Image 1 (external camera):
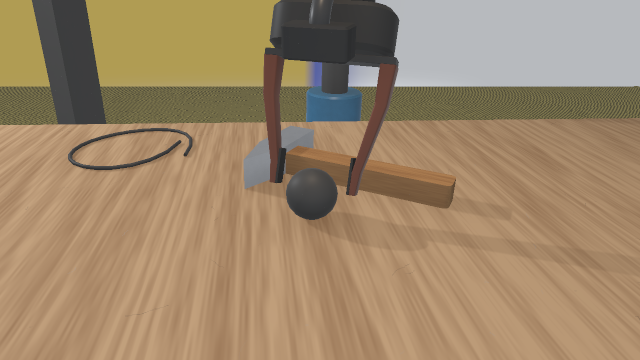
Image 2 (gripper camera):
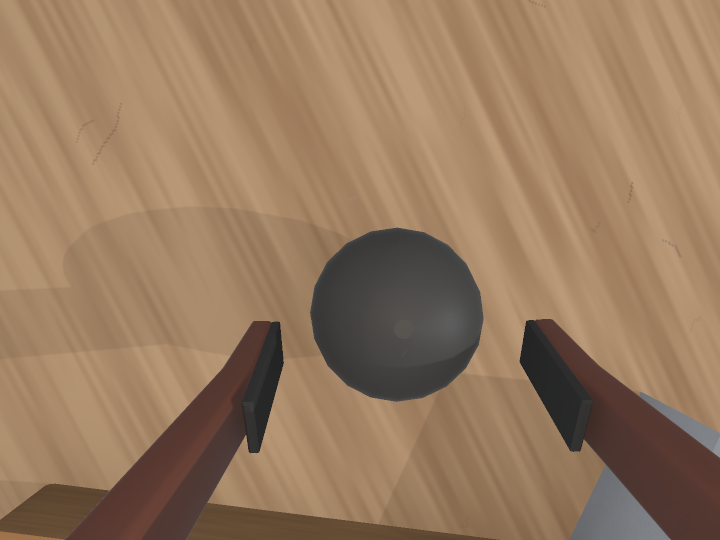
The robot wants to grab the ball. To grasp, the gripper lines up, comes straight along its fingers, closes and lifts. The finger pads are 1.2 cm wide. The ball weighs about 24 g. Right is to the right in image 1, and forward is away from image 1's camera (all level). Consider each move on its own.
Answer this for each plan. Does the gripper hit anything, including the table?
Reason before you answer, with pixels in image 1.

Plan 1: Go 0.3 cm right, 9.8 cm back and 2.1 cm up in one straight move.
Path of the gripper's tip: [312, 188] to [315, 225]
Height above the table: 2.3 cm to 4.3 cm
Nothing is in the way.
Answer: No

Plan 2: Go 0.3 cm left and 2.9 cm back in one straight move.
Path of the gripper's tip: [312, 188] to [308, 204]
Height above the table: 2.3 cm to 2.2 cm
Nothing is in the way.
Answer: No

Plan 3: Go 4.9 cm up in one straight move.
Path of the gripper's tip: [312, 188] to [314, 133]
Height above the table: 2.3 cm to 7.1 cm
Nothing is in the way.
Answer: No
